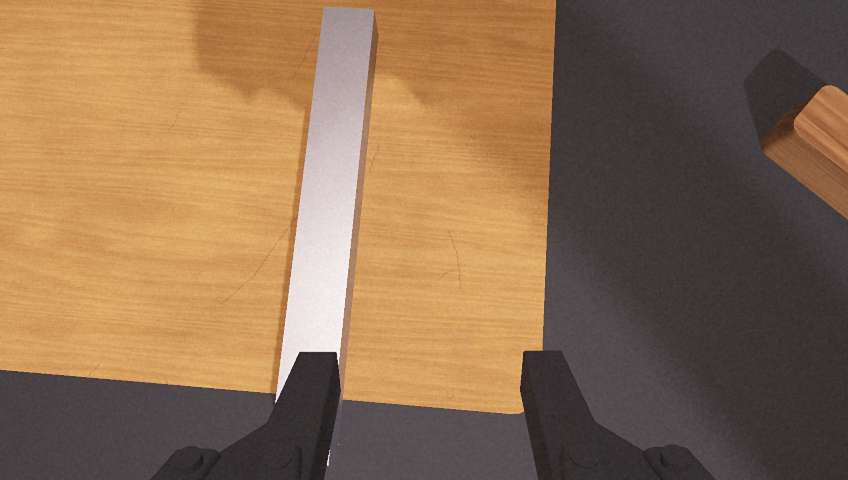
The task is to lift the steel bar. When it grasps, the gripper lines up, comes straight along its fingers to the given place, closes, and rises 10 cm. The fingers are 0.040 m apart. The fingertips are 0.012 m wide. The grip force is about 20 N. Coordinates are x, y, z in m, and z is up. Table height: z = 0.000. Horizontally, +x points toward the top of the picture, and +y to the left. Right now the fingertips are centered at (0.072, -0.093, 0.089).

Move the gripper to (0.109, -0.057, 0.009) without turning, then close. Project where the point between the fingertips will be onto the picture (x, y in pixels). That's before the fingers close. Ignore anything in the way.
(331, 265)

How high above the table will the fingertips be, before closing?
0.009 m

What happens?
It's held firmly, and lifts cleanly.

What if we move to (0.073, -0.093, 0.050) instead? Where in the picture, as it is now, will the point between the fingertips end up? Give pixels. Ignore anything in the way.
(430, 363)

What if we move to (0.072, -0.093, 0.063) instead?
(430, 370)

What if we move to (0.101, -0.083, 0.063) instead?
(393, 258)

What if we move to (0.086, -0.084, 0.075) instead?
(391, 310)

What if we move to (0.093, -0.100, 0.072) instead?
(456, 284)

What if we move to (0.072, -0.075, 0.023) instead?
(375, 368)

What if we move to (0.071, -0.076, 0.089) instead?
(350, 375)

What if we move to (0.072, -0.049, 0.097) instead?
(215, 372)
